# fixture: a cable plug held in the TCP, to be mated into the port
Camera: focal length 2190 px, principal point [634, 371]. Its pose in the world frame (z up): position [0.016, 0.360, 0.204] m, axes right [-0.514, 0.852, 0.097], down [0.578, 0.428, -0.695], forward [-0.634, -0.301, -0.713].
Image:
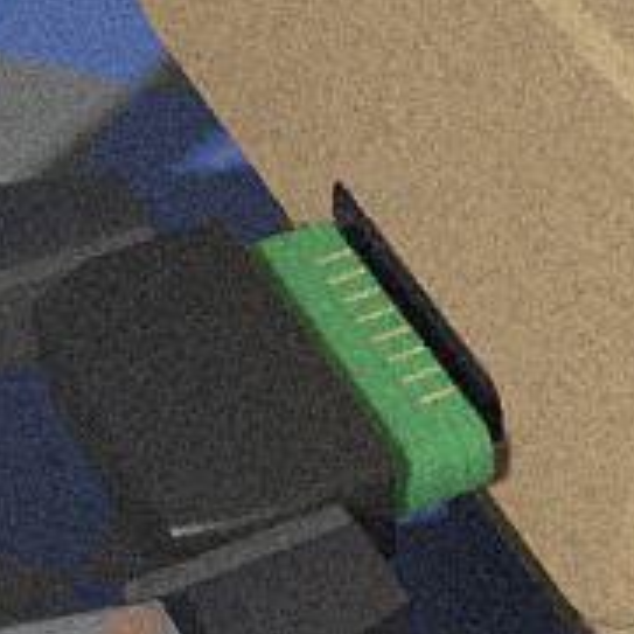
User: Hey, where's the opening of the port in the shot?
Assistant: [413, 307]
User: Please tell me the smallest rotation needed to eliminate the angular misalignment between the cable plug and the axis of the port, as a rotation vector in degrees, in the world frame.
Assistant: [0, 0, 0]
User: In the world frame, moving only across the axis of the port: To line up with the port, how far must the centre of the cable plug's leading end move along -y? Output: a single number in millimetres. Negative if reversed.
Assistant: 3.9
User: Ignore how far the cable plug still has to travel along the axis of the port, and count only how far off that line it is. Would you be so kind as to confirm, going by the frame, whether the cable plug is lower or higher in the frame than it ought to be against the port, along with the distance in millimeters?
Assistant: Lower, 3.1 mm
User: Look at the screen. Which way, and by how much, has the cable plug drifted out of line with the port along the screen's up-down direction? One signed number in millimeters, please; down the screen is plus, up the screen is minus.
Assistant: +3.1 mm
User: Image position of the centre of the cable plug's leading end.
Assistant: [405, 346]
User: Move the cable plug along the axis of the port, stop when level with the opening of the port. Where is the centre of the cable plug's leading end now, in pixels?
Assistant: [435, 335]
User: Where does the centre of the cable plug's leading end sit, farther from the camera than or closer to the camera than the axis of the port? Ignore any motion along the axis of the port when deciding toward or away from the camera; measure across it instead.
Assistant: Closer
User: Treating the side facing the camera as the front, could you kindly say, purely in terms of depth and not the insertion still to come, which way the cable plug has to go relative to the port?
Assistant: Toward the back
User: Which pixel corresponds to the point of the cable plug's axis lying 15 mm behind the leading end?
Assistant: [256, 399]
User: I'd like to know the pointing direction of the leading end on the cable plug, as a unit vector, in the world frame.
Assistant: [-0.89, 0.45, 0.01]
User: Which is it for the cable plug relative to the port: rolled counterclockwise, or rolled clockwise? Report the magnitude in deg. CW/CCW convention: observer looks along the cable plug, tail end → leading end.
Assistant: 1 degree counterclockwise
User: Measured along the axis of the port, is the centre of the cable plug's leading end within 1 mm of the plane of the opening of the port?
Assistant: No
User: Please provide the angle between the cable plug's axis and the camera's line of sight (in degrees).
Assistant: 70
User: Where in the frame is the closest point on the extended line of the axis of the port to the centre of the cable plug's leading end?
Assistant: [383, 318]
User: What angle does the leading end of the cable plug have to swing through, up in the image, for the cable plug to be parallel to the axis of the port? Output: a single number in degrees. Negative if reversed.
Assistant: 0
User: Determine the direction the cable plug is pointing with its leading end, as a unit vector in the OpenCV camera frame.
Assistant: [0.84, -0.33, 0.42]
